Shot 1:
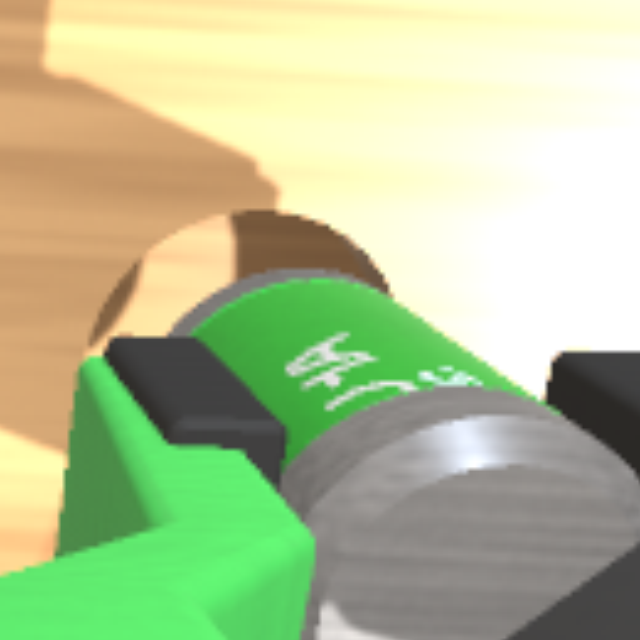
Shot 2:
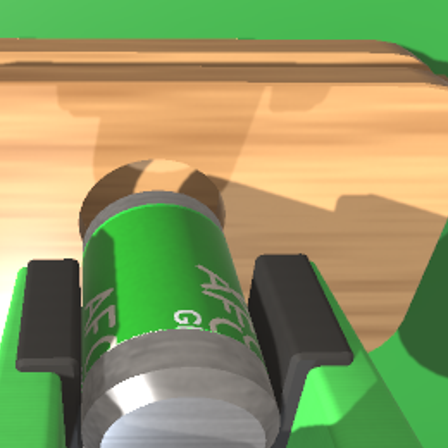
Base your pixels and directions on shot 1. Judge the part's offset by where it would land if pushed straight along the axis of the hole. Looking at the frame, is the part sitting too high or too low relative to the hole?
Too low

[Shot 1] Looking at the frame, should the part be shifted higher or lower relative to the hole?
Higher

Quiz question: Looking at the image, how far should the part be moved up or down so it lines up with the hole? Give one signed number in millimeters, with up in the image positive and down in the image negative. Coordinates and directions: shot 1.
+1.0 mm
